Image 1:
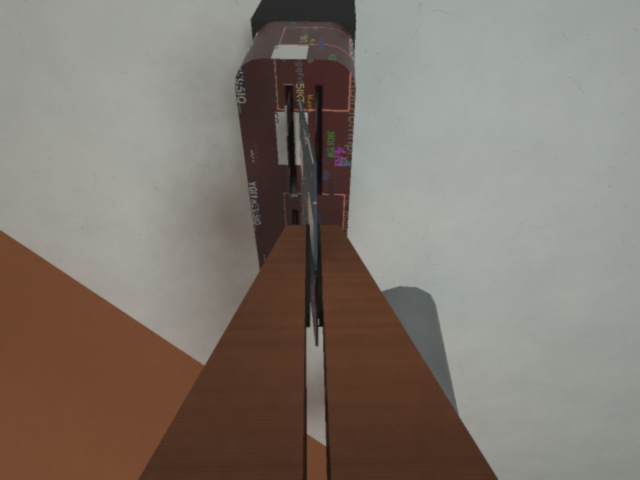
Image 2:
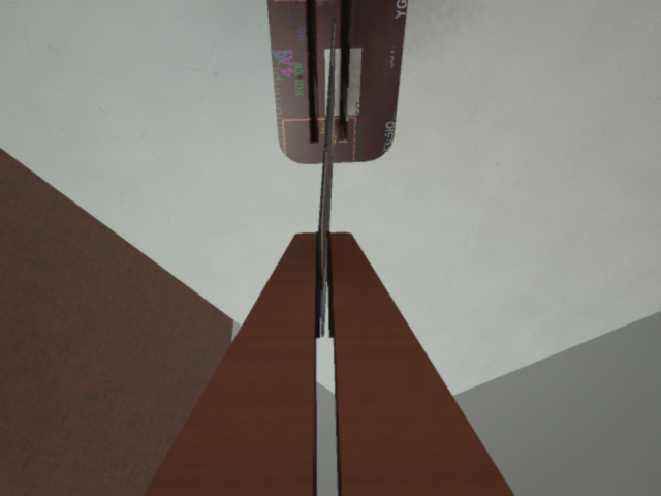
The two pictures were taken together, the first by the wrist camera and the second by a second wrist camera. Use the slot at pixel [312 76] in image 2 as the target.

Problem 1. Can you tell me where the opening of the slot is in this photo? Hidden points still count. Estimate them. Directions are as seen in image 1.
(318, 146)
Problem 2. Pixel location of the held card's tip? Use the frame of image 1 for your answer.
(301, 162)
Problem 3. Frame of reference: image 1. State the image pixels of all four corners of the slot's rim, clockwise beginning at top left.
(315, 86), (322, 86), (321, 196), (315, 195)
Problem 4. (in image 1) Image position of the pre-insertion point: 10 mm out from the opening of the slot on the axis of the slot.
(317, 157)
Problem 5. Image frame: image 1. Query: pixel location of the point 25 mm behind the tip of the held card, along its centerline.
(304, 182)
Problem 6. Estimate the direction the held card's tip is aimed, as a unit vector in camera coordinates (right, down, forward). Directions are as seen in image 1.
[-0.08, -0.47, 0.88]
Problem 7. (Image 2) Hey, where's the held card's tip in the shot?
(333, 90)
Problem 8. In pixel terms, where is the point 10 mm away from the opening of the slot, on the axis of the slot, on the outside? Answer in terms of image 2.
(314, 85)
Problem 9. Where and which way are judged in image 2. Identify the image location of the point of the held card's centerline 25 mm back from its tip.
(330, 135)
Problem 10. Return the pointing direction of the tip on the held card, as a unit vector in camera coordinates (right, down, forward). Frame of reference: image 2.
[0.04, -0.81, 0.58]
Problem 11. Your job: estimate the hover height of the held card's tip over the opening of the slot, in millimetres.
14.4 mm
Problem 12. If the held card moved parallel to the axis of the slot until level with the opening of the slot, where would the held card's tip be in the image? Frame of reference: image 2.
(330, 76)
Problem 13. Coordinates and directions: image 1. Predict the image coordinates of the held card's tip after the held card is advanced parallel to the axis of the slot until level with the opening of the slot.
(303, 145)
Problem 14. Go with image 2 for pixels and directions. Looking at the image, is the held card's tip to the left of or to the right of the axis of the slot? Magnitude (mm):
Right, 6.7 mm
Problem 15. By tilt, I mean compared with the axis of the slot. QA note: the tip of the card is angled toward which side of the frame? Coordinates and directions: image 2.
Right
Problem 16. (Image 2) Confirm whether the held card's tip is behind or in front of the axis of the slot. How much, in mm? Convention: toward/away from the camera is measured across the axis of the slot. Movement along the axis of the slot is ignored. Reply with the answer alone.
Behind, 1.6 mm
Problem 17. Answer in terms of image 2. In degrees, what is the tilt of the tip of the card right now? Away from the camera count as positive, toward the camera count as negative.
-13°
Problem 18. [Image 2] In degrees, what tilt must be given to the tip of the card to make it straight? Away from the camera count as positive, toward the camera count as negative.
+13°
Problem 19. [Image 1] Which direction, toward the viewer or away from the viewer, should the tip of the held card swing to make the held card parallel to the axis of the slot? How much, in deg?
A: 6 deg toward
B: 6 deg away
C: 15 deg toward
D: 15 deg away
C
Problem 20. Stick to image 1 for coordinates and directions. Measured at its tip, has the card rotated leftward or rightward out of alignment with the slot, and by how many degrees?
Leftward, 5°
